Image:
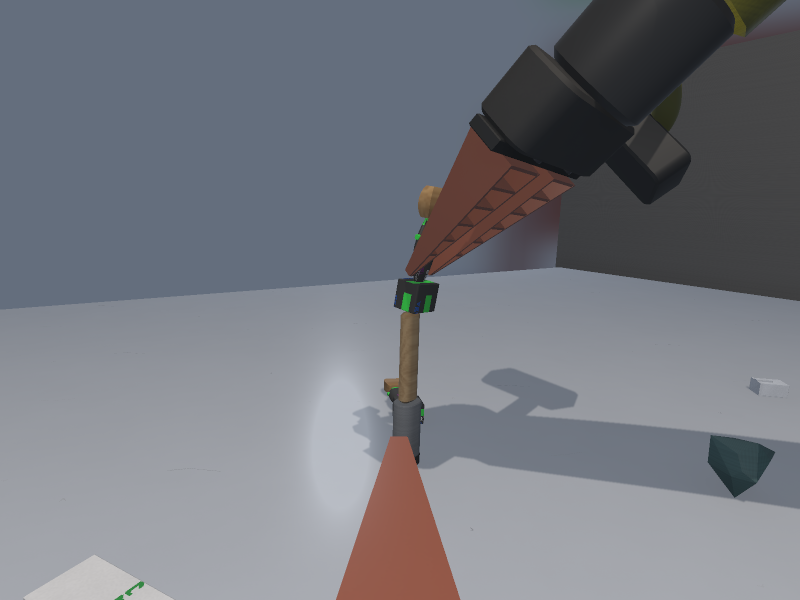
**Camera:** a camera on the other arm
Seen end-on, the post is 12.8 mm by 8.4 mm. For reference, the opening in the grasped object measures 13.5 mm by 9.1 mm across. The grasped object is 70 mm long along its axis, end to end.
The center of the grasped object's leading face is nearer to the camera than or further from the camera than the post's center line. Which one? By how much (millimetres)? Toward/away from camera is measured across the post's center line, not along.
Unclear from this view: somewhere between 6 mm nearer and 6 mm further. I'd look again from closer, or from another side.
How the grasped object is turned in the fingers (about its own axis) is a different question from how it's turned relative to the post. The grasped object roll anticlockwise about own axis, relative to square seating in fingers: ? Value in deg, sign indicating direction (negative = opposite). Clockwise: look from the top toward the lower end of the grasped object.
0.0
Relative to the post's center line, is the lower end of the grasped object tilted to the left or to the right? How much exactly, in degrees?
8.2° left
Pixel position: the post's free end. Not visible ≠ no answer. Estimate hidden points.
(410, 311)
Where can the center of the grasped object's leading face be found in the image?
(414, 309)
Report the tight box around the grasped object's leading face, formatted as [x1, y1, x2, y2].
[392, 304, 435, 314]
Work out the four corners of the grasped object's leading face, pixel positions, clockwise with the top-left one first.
(392, 306), (414, 304), (435, 311), (413, 314)
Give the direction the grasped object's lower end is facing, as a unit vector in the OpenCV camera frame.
[-0.17, 0.96, 0.21]
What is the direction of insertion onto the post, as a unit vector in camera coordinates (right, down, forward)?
[-0.03, 0.98, 0.19]
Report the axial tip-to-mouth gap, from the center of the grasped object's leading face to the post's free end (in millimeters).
2
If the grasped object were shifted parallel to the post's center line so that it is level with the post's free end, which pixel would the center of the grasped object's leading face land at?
(413, 312)
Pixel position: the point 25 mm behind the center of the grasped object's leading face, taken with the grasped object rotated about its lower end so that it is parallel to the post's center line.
(415, 266)
